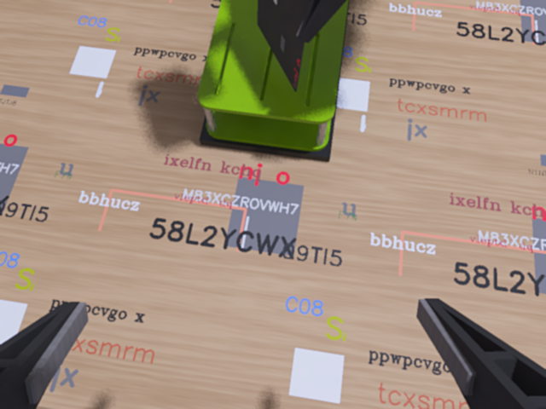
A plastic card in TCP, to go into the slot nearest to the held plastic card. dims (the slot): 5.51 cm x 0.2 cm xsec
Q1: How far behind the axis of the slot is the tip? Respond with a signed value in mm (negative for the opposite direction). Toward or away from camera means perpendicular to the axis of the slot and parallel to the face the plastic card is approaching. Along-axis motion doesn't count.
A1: -5

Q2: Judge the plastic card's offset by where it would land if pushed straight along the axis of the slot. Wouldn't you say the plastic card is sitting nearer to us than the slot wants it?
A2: Yes

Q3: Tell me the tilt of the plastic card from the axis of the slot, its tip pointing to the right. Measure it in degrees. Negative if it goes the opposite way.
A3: -3.5

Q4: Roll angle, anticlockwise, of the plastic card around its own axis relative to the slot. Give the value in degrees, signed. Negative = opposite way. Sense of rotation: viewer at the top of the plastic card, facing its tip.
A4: 33.4

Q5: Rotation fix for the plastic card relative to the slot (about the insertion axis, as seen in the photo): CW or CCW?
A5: CW

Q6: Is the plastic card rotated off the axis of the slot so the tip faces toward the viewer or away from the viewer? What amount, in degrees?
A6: 0.9 degrees toward
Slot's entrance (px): (268, 62)
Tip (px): (276, 57)
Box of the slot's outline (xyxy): [259, 27, 276, 99]
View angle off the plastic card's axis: 40.4 degrees
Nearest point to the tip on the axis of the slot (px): (268, 50)
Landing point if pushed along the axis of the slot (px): (276, 69)
